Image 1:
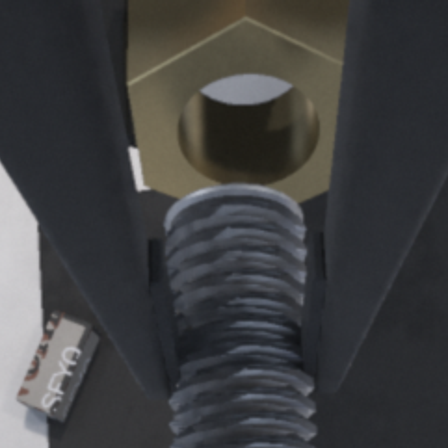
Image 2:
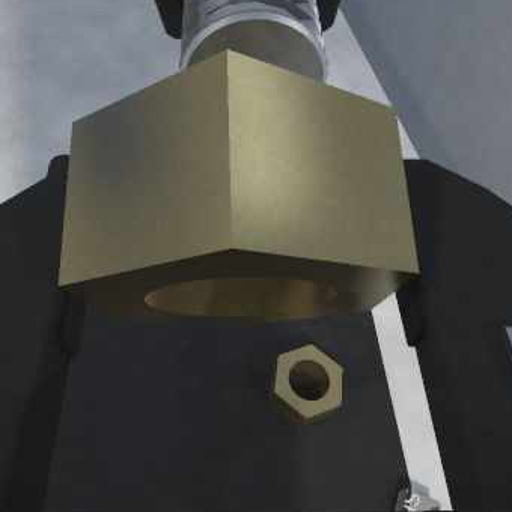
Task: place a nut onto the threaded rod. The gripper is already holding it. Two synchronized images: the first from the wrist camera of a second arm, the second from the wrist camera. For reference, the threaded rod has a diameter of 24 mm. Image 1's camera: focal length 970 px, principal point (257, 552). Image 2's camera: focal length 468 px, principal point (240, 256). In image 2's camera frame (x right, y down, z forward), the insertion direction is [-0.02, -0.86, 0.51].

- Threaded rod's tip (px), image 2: (254, 84)
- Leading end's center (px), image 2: (236, 158)
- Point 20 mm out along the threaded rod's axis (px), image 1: (229, 109)
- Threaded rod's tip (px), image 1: (234, 218)
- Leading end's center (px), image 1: (248, 134)
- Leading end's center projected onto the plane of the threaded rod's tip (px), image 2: (234, 85)
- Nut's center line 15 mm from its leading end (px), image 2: (239, 260)
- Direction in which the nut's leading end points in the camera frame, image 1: [0.04, 0.92, -0.39]
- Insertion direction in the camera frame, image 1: [0.04, 0.99, -0.16]
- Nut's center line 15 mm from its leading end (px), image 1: (245, 70)

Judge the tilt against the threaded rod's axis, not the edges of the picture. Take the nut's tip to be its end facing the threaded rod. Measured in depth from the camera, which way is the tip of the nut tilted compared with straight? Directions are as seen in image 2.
Toward the camera
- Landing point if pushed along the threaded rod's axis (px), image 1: (252, 217)
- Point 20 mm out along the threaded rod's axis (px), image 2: (259, 183)

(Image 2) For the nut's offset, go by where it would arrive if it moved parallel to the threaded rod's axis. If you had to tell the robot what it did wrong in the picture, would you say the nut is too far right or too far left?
I'd say it's too far left.

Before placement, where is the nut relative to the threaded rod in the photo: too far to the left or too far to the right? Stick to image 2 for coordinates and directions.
It's too far to the left.

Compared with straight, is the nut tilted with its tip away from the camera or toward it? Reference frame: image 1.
It's tilted with its tip toward the camera.

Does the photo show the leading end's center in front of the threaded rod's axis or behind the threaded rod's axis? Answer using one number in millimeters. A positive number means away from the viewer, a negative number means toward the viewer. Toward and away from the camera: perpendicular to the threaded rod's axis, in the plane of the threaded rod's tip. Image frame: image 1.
0.2
